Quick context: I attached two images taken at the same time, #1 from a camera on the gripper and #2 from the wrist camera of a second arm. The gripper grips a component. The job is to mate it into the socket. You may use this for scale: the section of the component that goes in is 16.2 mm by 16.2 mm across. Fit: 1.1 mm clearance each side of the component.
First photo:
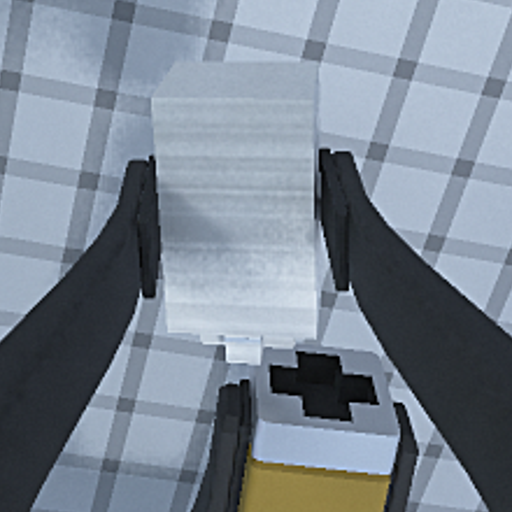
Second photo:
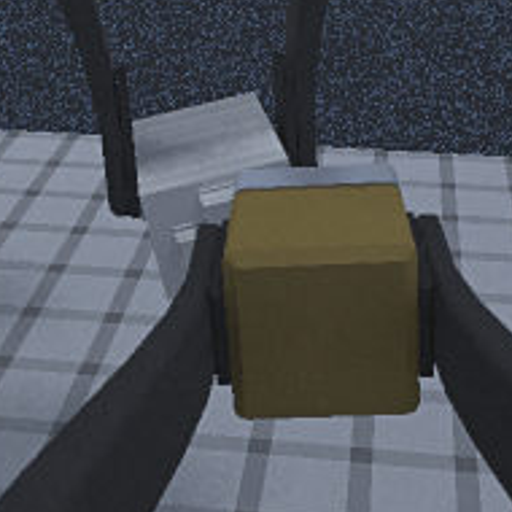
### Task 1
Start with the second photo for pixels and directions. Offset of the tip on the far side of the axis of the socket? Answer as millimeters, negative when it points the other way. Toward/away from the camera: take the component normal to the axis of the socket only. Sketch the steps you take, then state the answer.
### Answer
The second photo: tip at x=231, y=246, socket at x=318, y=240
The first photo: tip at x=249, y=336, socket at x=322, y=384
Let g be the gap along the axis, d the offset away from the second photo's camera, and s the offset to the right in the second photo
s ≈ -13.1 mm
In the second photo it looks -0.3 mm out along the axis: 0.4 g - 0.91 d - 0.09 s = -0.3
In the first photo it looks 4.8 mm out along the axis: 0.83 g + 0.53 d + 0.17 s = 4.8
Solving: g = 5.8 mm, d = 4.2 mm
Answer: 4.2
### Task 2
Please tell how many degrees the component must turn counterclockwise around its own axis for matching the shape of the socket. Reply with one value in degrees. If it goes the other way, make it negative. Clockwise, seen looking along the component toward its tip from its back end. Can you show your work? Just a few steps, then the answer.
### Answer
Across its tip, its midline runs from x=183, y=259 to x=279, y=234
Matched to the socket, that would run from x=182, y=252 to x=280, y=241
So it's rolled about 8° clockwise
Answer: 8
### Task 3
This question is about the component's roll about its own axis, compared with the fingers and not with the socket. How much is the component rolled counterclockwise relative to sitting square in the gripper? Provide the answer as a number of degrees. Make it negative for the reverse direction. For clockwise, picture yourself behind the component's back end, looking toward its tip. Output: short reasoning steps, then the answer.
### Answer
Across its tip, its midline runs from x=183, y=259 to x=279, y=234
Square in the fingers, that would run from x=182, y=252 to x=280, y=241
So it's rolled about 8° clockwise
Answer: -8
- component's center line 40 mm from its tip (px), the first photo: x=240, y=119
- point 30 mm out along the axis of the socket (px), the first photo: x=352, y=227
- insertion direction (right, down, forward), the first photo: [-0.13, 0.95, 0.28]
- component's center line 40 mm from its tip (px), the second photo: x=207, y=162
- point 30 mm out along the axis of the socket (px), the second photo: x=315, y=172
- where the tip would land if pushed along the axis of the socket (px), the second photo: x=229, y=262
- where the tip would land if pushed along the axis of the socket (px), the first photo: x=245, y=365
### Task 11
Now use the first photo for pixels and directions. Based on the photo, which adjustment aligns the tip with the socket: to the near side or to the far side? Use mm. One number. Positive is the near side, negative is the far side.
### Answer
0.7
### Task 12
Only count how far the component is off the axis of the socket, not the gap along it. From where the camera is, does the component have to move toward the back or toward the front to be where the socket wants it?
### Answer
front
